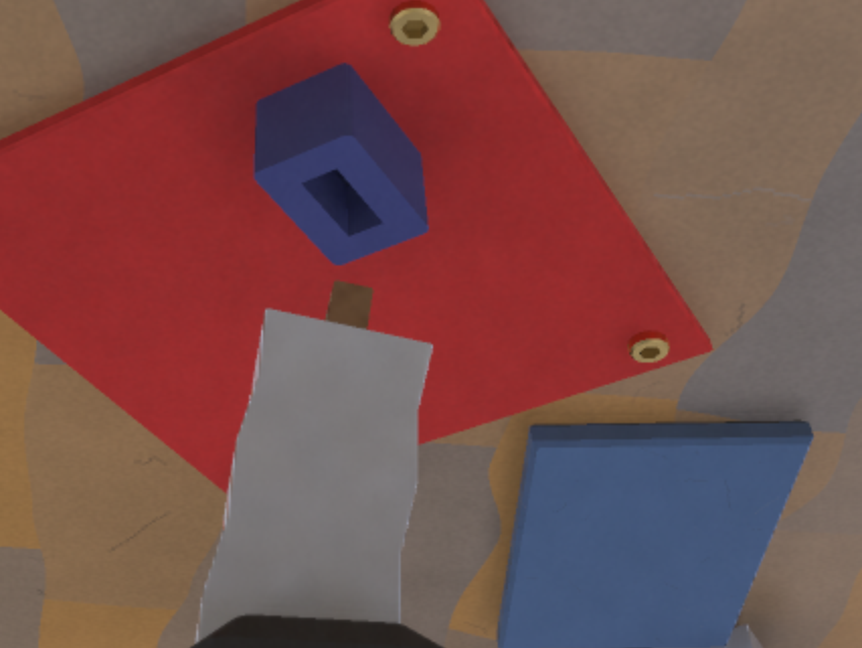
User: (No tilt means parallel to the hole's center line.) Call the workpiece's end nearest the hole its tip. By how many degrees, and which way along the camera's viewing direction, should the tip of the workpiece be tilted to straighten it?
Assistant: 5° away from the camera
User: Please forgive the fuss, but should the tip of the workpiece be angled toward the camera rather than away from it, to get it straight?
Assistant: No
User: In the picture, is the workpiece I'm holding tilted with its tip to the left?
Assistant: No
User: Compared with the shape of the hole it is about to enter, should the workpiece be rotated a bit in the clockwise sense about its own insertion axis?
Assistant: No
